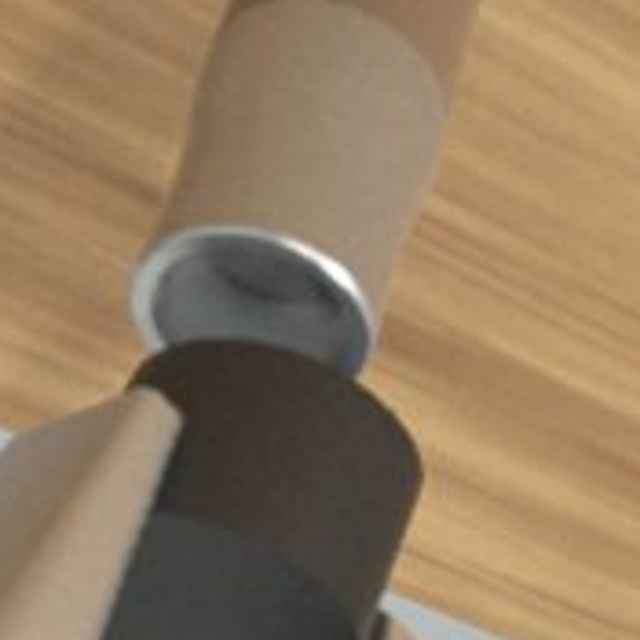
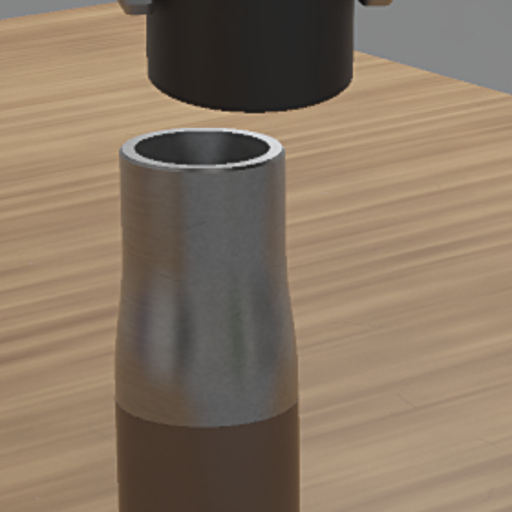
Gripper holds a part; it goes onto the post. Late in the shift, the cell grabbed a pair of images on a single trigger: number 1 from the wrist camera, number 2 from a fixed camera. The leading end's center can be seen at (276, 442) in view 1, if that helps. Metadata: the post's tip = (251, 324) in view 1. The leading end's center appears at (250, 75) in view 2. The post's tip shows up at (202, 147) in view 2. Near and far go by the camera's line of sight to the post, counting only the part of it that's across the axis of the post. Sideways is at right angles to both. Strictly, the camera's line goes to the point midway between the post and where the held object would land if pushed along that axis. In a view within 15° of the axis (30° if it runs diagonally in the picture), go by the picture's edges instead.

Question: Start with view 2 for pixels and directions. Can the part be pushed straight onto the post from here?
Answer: Not yet. Swing the part's tail end 8° farther from the camera, pivoting on its leading end. Move the part 6 mm left and 1 mm closer to the camera. Then slide it straight on.
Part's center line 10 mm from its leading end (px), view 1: (238, 527)
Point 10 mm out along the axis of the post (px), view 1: (226, 399)
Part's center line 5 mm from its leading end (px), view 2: (250, 38)
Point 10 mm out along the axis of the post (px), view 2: (200, 72)
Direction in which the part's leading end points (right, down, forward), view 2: [-0.04, 0.84, 0.54]
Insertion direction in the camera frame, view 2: [-0.01, 0.91, 0.42]
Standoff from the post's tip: 9 mm
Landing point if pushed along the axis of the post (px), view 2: (251, 145)
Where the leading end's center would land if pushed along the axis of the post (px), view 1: (298, 371)
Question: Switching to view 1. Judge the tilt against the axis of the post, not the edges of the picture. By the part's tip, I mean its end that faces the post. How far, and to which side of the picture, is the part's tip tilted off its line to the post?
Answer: 5° to the right
